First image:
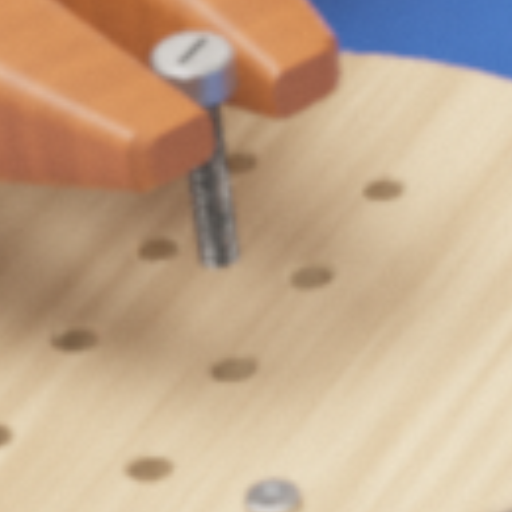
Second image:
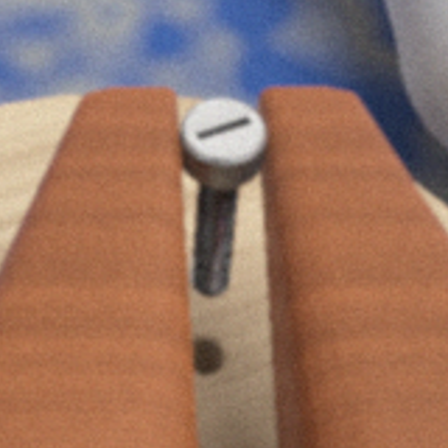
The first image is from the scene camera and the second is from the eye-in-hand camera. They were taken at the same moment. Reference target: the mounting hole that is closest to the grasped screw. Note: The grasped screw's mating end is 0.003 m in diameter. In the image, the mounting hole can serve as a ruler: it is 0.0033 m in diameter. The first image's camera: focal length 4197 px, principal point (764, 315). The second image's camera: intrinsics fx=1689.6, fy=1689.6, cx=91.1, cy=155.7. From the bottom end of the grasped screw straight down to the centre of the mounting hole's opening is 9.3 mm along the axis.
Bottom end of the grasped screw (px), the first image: (219, 259)
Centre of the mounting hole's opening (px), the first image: (233, 367)
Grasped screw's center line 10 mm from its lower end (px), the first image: (203, 139)
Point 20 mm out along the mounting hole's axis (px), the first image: (202, 131)
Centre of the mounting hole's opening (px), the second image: (203, 354)
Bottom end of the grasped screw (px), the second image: (210, 282)
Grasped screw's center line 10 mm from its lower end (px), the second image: (217, 196)
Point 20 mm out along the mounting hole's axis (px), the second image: (218, 191)
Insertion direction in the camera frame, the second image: [0.00, 0.64, 0.76]
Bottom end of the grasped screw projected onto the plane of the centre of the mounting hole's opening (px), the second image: (203, 352)
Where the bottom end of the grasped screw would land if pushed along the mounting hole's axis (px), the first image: (234, 367)
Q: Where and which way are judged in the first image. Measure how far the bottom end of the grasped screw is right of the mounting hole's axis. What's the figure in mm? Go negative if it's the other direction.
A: 0.1
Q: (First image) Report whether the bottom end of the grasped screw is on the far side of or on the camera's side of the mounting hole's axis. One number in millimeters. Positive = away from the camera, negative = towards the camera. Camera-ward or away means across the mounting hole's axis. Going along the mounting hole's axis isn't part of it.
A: -0.1
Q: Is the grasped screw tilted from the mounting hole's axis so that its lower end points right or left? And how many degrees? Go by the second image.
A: 0.0°
